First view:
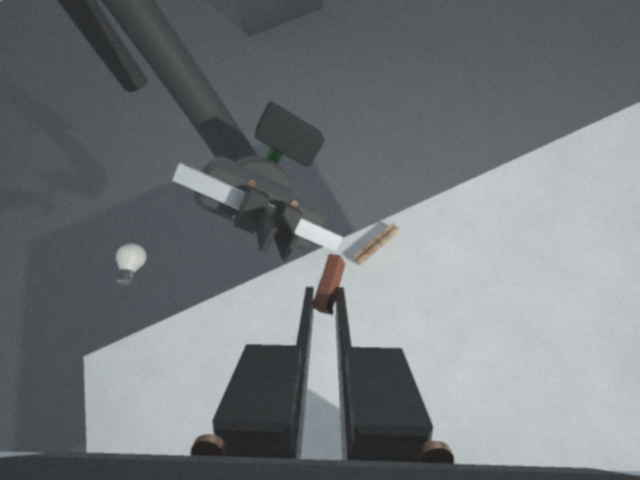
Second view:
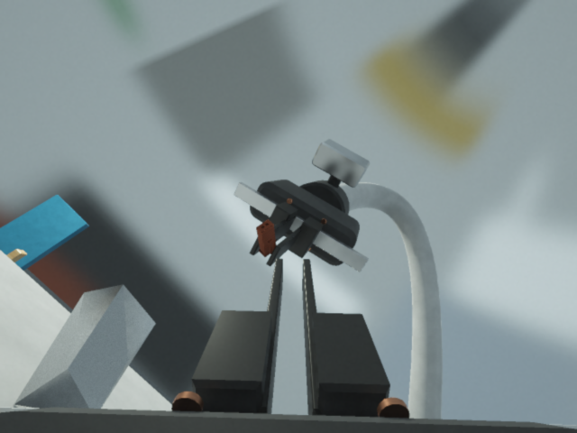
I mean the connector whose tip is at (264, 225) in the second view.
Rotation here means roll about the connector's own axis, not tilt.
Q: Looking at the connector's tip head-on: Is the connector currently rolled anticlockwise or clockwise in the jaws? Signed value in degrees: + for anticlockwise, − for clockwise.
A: -18

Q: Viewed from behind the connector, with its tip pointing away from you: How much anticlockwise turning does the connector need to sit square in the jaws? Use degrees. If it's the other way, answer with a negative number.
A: -18

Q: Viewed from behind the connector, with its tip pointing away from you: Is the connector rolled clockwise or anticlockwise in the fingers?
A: anticlockwise
